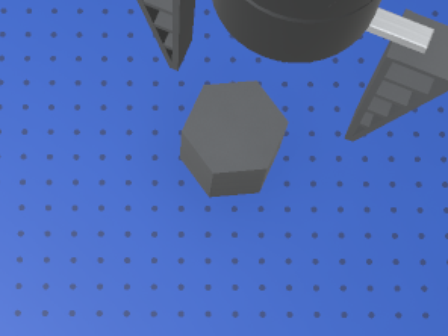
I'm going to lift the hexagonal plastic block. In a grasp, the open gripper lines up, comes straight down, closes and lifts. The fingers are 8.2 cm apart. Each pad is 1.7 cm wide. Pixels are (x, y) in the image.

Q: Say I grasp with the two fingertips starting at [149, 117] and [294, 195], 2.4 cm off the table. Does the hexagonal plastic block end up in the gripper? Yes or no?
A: Yes
